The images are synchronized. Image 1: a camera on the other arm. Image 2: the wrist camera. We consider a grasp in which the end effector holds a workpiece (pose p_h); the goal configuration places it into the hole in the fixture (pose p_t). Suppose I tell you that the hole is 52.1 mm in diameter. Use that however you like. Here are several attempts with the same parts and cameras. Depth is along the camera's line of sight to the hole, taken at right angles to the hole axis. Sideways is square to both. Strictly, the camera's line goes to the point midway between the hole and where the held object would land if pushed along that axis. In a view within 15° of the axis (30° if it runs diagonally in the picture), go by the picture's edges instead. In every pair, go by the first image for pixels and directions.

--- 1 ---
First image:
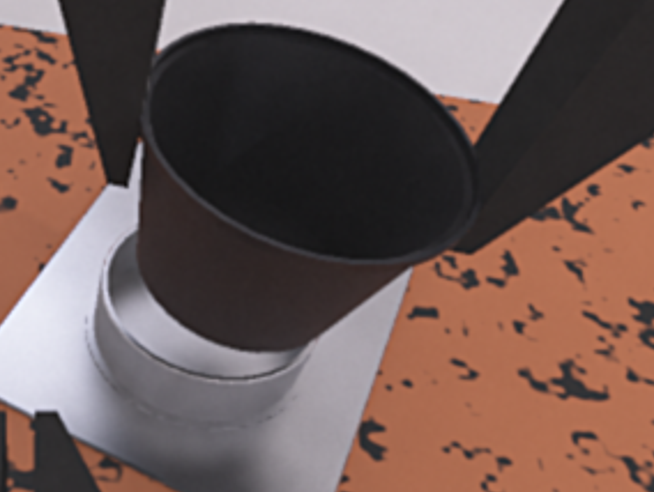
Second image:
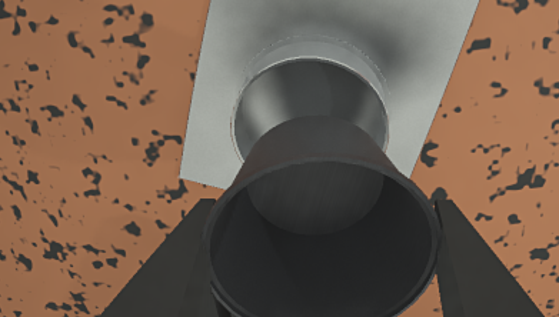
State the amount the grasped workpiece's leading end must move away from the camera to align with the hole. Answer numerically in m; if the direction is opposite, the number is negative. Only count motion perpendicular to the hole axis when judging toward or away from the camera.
0.0074
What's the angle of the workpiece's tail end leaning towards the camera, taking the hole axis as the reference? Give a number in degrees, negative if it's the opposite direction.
0.5
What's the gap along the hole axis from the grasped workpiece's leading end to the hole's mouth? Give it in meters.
0.0173 m

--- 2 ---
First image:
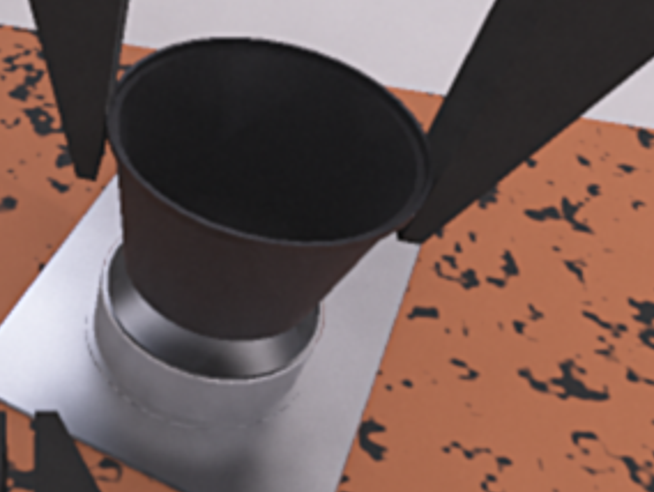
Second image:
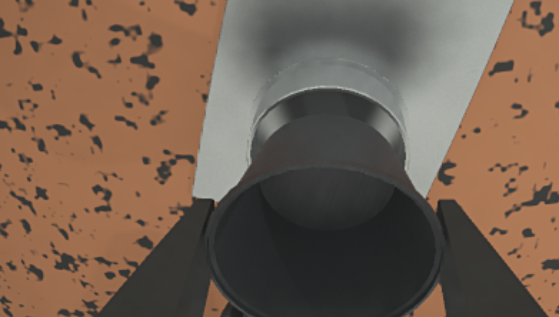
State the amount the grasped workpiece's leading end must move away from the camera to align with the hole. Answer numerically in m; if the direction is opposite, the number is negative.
0.0000
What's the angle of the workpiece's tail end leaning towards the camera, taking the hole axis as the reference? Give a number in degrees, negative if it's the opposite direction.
0.0
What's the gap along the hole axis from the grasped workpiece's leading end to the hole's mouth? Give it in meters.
0.0093 m

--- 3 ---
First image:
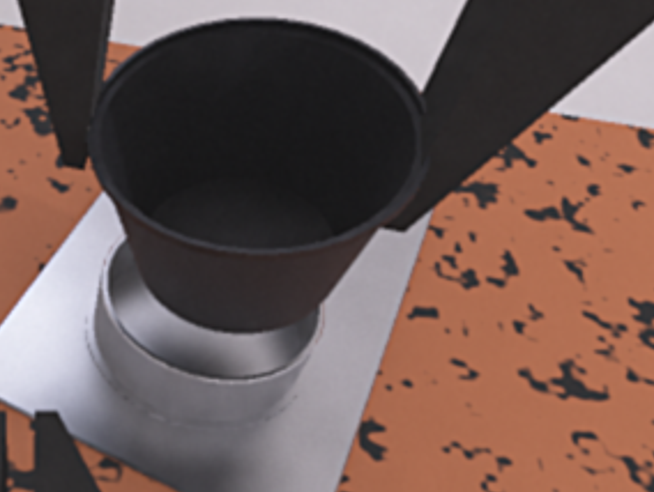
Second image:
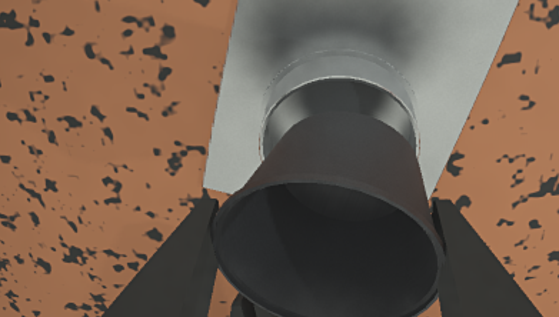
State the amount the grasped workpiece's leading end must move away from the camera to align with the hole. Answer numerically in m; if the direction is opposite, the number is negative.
-0.0012
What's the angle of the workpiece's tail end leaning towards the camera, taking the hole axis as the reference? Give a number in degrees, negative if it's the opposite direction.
8.1
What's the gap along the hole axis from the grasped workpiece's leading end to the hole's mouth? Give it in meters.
0.0134 m
